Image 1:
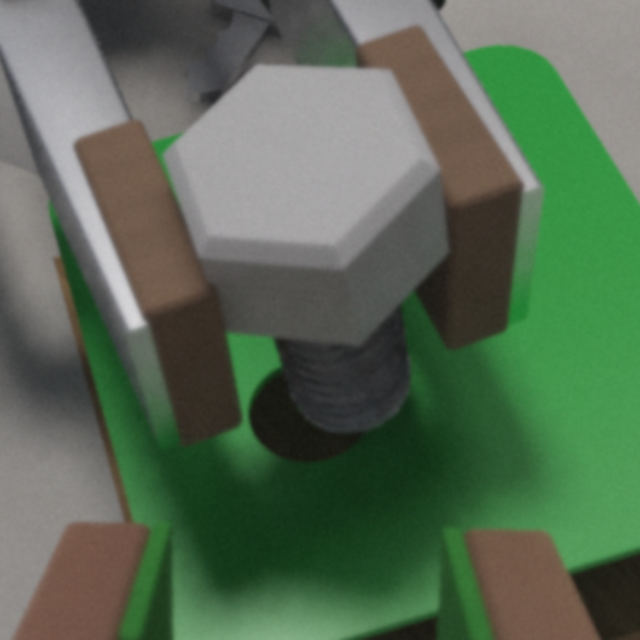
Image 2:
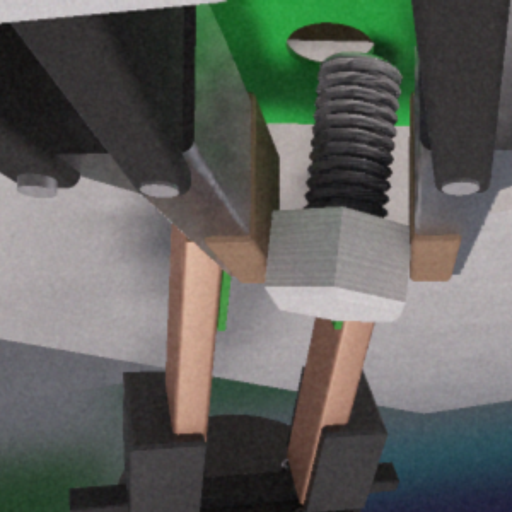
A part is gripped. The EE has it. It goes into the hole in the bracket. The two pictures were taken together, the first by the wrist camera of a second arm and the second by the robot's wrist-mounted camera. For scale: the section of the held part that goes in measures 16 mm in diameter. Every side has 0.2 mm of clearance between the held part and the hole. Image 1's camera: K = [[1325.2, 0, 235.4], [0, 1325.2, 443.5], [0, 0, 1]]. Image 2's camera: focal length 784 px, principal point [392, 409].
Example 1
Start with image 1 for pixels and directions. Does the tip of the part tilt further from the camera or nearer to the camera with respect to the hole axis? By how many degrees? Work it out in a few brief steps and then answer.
Tip at [351, 382]
30 mm back along its center line: [317, 243]
If it were straight, that would be at [340, 225]
The difference has a component of 14.4 px nearer to the camera
At about 6.93 px/mm, that's 14.4 / 6.93 = 2.1 mm
Its back end leans asin(2.1 / 30) = 4° that way, so its tip points further from the camera
Answer: 4 degrees further
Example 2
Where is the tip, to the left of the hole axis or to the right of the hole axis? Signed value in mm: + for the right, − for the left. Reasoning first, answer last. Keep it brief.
Tip at [351, 382], hole at [309, 409]
Gap along the axis ≈ 4.2 mm
Pushed straight in, it lands at [352, 400]
Its miss has a component of 43.7 px to the right
Scale that way ≈ 7.64 px/mm
Offset = 43.7 / 7.64 = 5.7 mm
Answer: +5.7
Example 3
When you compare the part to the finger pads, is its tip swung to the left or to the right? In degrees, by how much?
6 degrees right
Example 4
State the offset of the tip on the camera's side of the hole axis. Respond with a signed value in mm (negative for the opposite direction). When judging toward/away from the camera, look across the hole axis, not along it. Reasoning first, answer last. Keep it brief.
Image 1: tip at [351, 382], hole at [309, 409]
Image 2: tip at [360, 71], hole at [330, 47]
Let g be the gap along the axis, d the offset away from image 1's camera, and s the offset to the right in image 1
s ≈ 5.7 mm
In image 1 it looks 2.8 mm out along the axis: 0.56 g + 0.83 d - 0.02 s = 2.8
In image 2 it looks 3.8 mm out along the axis: 0.87 g - 0.48 d + 0.1 s = 3.8
Solving: g = 4.1 mm, d = 0.7 mm
Answer: -0.7
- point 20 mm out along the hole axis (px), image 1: [298, 315]
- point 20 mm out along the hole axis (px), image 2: [329, 151]
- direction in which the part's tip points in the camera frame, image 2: [0.10, -0.99, 0.04]
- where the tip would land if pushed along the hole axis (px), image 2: [360, 50]
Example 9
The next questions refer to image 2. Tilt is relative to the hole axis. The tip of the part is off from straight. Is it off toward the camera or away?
toward
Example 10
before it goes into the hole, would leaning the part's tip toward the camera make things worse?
yes
